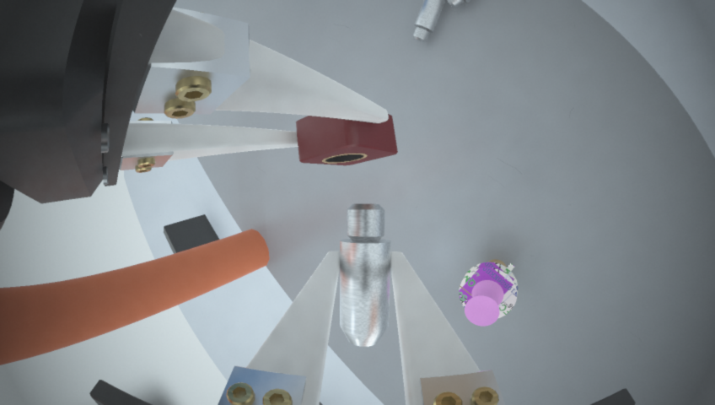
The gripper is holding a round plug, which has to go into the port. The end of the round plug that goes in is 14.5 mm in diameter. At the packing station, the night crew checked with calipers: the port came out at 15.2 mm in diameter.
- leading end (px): (365, 204)
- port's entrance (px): (344, 158)
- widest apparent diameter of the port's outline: 39 px
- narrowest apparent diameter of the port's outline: 7 px
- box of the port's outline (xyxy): [325, 154, 363, 162]
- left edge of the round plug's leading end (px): (352, 203)
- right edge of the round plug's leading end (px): (379, 204)
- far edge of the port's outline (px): (345, 161)
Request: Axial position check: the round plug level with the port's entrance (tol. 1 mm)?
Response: no
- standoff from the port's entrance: 18.7 mm
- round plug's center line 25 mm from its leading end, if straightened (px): (374, 268)
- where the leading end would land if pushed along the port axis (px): (359, 156)
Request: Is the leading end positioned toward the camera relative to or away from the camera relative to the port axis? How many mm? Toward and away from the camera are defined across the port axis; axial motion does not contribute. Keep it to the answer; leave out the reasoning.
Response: 0.7 mm toward
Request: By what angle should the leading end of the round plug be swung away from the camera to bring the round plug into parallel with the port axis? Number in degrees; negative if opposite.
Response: -1
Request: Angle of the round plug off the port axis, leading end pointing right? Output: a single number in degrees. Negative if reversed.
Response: 8
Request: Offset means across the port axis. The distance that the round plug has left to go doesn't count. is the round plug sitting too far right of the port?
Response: yes
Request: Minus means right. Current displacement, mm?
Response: -5.9 mm
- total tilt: 8°
